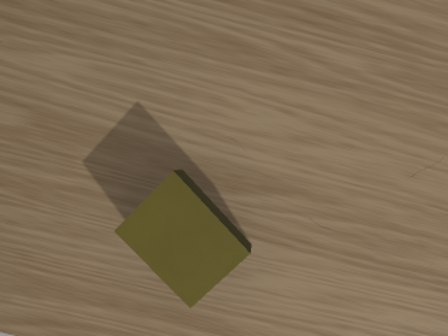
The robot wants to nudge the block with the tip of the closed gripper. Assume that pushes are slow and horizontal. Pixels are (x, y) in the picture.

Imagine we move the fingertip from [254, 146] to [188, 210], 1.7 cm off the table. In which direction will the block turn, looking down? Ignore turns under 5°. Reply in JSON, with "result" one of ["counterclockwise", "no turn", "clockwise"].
{"result": "counterclockwise"}
